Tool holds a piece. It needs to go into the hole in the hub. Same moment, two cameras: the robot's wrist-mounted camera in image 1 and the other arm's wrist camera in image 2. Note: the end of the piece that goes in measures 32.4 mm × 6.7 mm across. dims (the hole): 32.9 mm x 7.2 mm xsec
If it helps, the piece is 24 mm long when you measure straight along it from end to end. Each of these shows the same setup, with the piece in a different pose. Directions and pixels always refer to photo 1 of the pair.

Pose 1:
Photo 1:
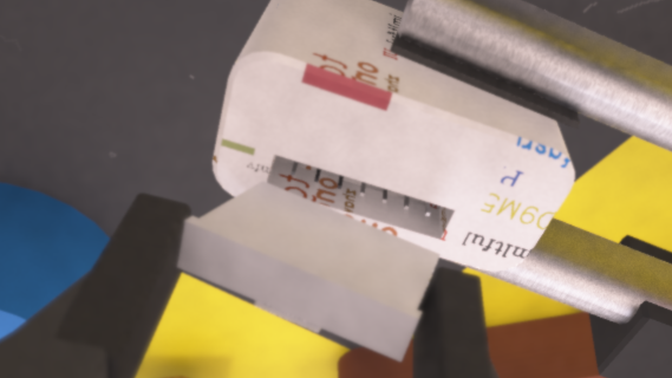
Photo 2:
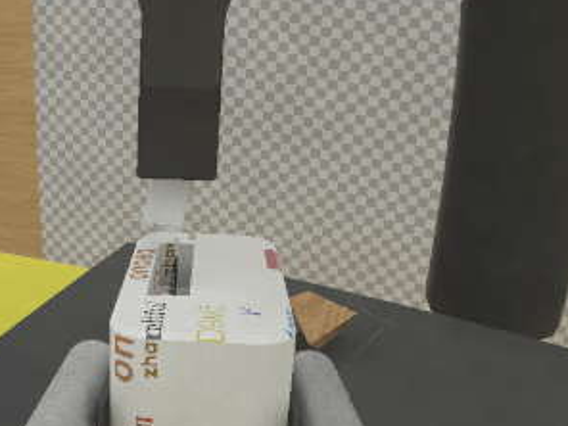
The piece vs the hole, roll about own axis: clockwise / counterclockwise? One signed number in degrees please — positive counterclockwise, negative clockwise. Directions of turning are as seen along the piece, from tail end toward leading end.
3

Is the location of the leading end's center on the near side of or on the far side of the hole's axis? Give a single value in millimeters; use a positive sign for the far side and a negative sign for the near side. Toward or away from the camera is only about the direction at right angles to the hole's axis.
3

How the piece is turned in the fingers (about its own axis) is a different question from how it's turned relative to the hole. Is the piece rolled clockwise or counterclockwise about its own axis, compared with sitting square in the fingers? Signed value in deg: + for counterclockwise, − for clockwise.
-2

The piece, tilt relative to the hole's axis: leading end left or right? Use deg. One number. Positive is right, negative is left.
14

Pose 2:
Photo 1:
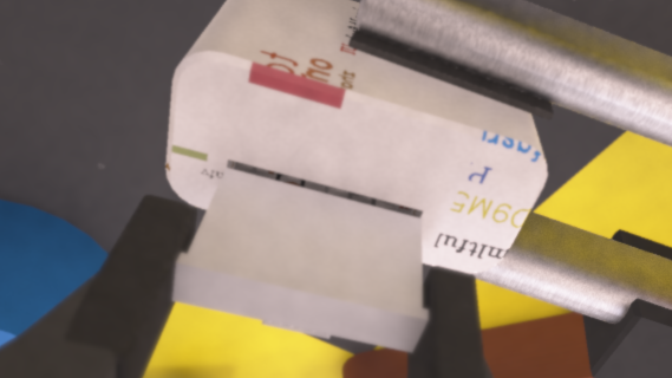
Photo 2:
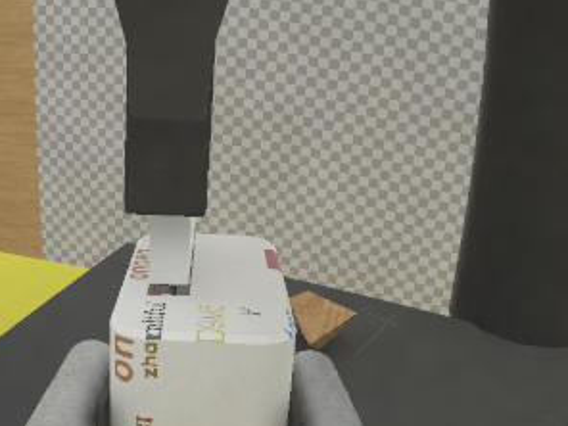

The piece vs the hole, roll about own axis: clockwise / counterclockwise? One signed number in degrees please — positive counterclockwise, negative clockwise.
0

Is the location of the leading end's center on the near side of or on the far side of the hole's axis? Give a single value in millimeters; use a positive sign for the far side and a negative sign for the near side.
0

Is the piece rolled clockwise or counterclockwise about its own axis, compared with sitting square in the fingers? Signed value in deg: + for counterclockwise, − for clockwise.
0

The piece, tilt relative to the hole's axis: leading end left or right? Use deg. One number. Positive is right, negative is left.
0

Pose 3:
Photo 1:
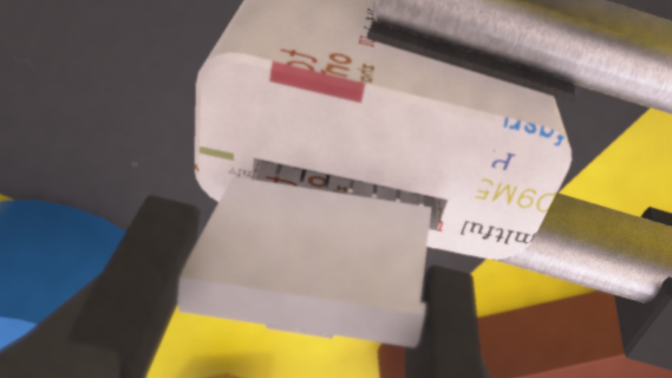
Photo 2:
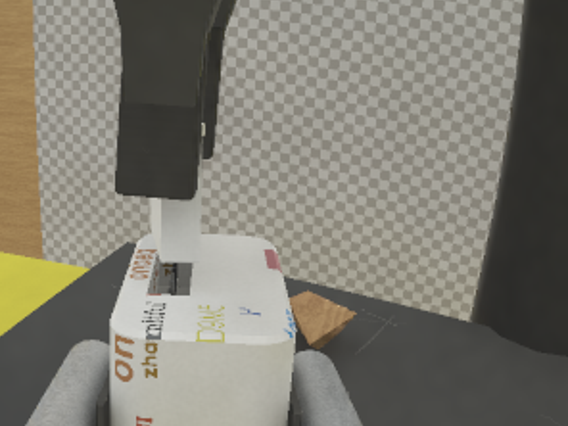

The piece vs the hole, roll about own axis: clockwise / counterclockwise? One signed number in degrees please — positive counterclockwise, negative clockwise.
7

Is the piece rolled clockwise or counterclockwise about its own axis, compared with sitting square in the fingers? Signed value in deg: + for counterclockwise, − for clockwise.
11

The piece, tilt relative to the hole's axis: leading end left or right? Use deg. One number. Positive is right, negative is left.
4

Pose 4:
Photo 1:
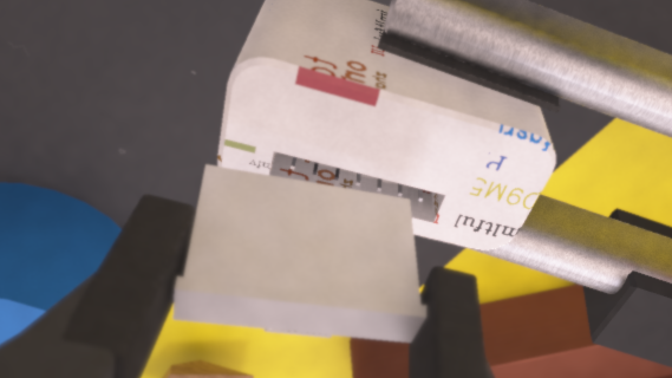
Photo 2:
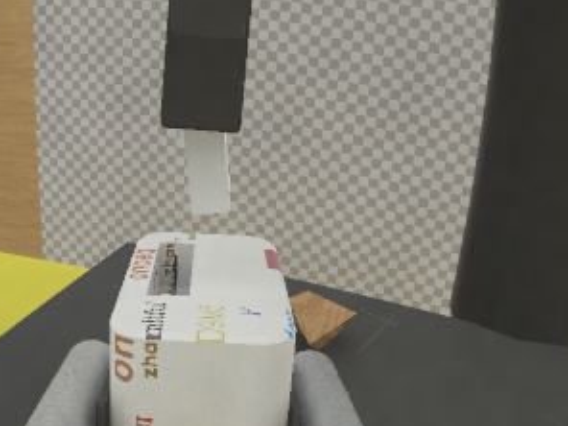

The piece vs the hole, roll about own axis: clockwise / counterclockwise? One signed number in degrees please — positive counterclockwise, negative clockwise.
0

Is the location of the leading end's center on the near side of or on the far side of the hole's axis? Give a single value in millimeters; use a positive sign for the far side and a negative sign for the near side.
-7

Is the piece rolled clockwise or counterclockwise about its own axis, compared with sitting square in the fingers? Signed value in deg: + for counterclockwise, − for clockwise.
-1

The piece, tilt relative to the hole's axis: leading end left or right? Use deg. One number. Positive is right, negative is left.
-6
